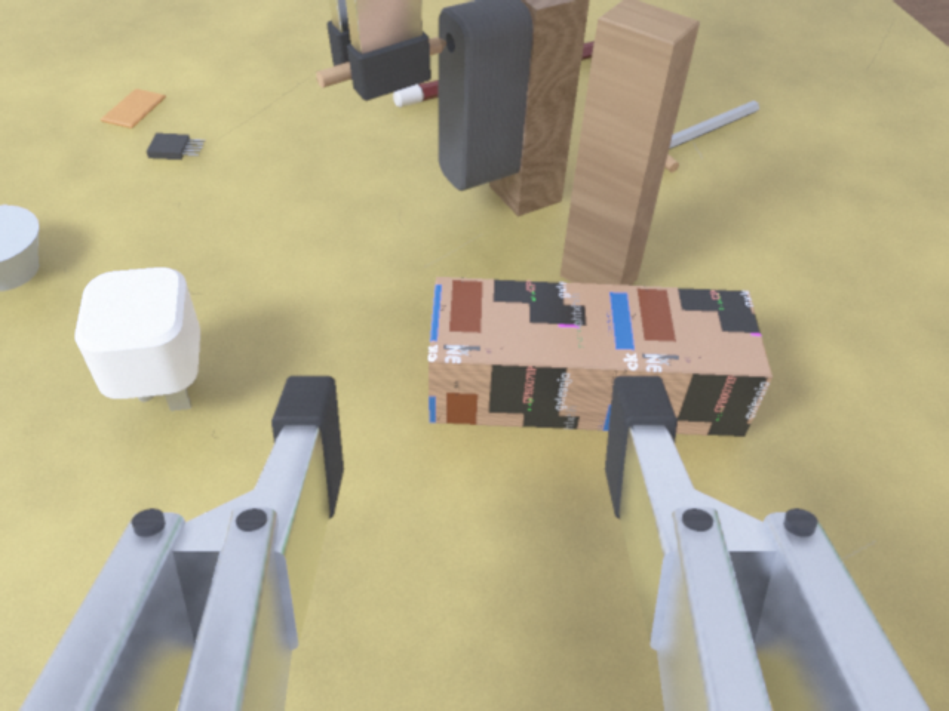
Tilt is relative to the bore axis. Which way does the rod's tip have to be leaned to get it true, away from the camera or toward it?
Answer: Toward

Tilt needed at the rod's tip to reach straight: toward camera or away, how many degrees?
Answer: Toward, 3°

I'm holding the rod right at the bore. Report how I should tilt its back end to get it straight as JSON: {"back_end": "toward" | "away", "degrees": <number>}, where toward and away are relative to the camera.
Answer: {"back_end": "away", "degrees": 3}

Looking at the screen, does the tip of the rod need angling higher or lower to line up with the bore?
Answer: Lower

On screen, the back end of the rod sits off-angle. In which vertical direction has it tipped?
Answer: Down

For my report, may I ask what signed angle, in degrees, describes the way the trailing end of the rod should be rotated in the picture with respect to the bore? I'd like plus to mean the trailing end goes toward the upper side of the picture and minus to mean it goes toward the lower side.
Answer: +2°
